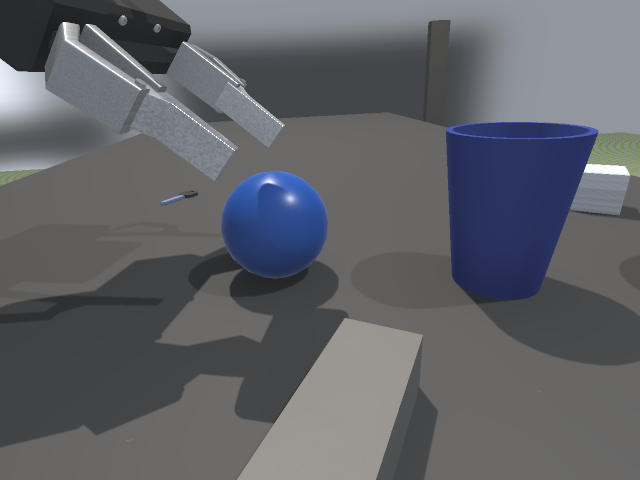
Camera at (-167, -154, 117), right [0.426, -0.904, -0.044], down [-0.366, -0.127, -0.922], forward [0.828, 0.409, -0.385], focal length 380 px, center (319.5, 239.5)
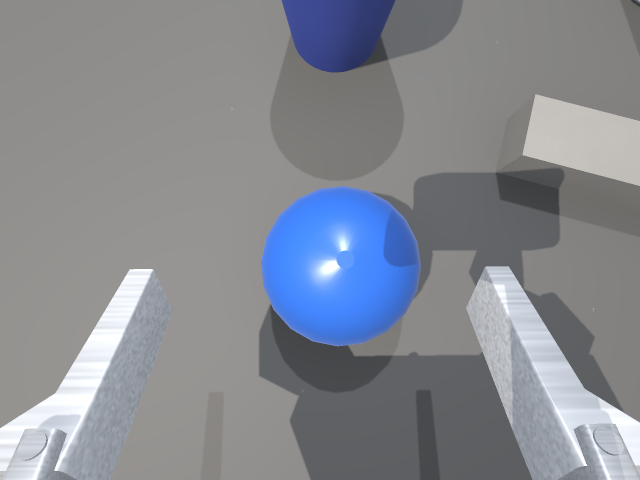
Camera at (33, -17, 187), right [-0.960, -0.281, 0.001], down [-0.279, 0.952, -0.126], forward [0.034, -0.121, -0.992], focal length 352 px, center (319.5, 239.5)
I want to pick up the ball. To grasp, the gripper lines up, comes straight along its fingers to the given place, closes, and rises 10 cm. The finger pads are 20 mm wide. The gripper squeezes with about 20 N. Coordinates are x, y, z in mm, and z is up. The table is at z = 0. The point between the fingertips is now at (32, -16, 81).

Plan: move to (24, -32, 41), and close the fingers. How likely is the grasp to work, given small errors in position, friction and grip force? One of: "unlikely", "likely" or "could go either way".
likely

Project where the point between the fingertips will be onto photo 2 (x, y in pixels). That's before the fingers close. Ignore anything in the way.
(348, 256)

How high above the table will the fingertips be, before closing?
41 mm

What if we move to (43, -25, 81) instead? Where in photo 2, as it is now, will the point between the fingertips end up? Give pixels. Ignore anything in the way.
(292, 250)

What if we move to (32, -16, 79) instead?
(319, 290)

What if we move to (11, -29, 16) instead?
(368, 272)

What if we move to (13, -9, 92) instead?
(382, 333)

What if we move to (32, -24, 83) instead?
(327, 262)

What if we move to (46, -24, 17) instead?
(297, 262)

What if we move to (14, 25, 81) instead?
(341, 445)

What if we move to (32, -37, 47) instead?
(334, 236)
